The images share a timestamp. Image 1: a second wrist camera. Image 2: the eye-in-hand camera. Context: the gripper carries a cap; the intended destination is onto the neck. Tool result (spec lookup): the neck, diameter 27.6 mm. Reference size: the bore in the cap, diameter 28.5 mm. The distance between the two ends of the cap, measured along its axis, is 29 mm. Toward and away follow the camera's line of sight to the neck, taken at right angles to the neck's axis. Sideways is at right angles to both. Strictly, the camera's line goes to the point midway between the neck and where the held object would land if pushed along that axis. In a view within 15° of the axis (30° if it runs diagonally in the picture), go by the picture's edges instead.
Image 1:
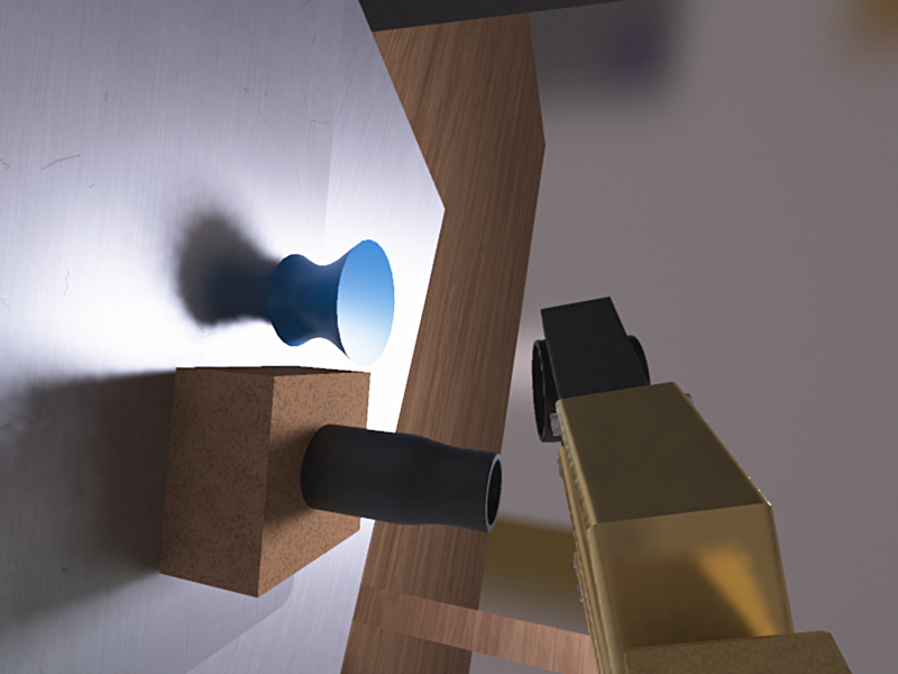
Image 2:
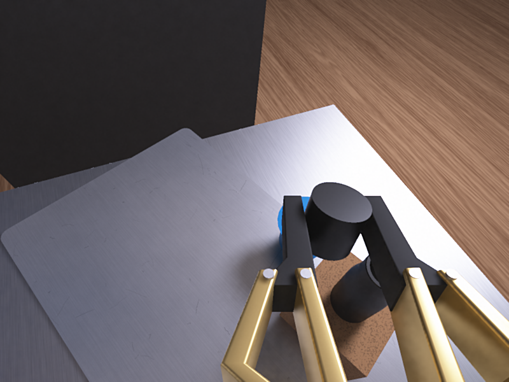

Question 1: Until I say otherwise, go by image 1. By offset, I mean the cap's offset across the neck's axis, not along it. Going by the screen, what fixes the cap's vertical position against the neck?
Bring it lower
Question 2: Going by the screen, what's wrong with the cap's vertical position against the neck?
It's high
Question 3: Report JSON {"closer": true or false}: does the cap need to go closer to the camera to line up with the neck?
{"closer": false}
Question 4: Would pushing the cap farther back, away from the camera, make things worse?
No
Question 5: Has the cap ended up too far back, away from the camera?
No
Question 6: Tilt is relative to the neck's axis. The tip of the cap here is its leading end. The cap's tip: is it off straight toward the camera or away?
Toward, by 14°.
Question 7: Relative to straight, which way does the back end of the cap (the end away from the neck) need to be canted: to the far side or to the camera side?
Camera side
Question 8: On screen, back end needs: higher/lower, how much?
Lower, 9°
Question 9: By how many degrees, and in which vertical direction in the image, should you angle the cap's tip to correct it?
9° up
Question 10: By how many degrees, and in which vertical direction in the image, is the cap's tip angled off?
9° down
